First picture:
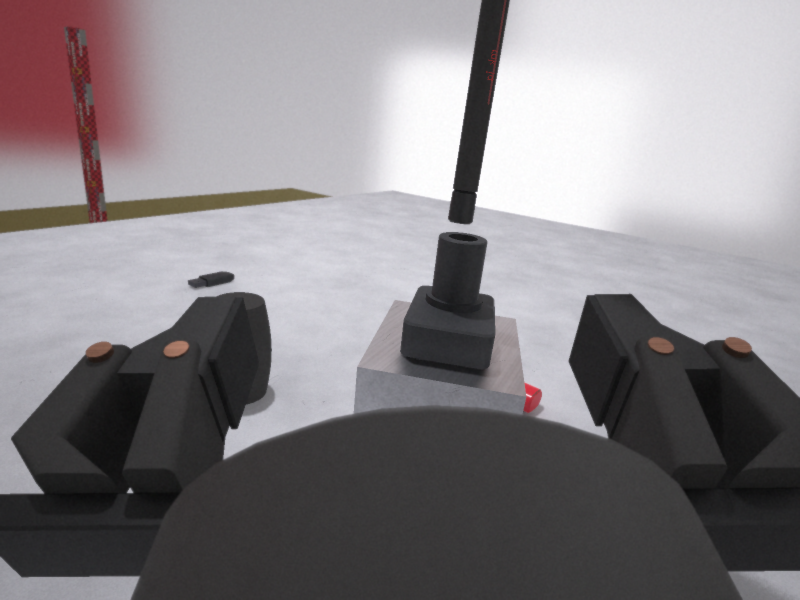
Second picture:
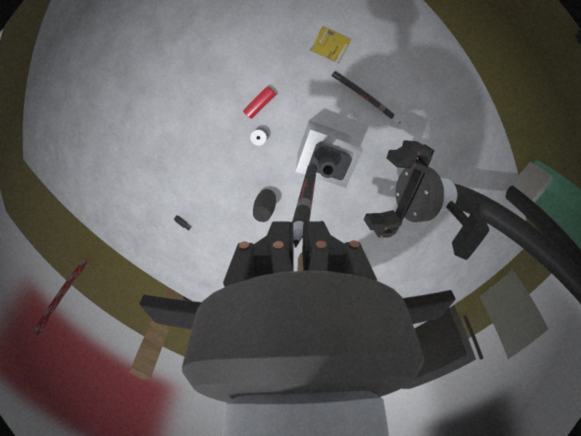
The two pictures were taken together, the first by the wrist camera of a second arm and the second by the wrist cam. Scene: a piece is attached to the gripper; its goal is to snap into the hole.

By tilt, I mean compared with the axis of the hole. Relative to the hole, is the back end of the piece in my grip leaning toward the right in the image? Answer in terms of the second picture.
No

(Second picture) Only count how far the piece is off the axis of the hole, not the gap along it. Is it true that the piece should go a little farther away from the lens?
Yes

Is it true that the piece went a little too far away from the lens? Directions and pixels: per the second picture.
No

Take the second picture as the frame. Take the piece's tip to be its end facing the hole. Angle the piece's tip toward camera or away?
toward

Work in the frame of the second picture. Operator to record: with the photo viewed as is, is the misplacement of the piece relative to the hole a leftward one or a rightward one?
Leftward

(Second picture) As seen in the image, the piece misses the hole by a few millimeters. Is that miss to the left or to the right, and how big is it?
To the left, 16 mm
